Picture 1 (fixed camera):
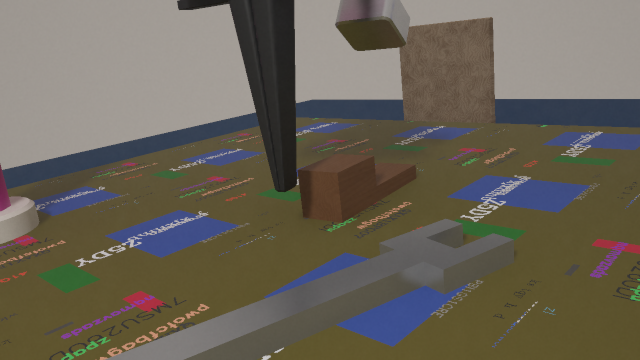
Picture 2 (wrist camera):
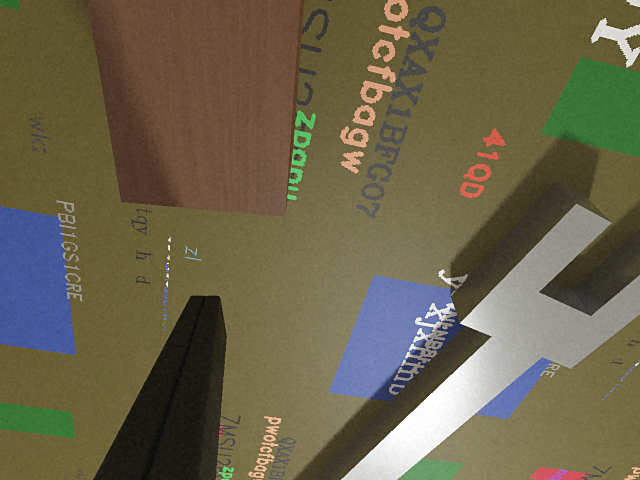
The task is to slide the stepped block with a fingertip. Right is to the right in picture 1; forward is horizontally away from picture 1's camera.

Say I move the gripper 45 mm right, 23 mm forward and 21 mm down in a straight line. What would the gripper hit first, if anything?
The stepped block
